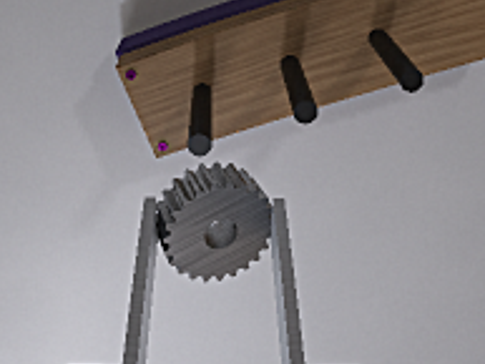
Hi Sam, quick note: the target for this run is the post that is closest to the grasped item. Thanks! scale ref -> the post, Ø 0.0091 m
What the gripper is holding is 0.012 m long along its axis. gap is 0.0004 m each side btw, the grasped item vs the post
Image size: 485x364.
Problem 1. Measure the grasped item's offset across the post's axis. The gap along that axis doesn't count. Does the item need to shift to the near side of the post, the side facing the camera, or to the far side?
far

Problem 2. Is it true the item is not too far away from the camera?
Yes

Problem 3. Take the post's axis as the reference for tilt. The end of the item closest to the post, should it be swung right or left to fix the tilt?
It should be swung right.

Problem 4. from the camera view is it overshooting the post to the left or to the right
to the right

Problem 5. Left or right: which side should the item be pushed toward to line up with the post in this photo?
left

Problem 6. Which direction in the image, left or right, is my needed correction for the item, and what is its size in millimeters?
Left, 3.6 mm
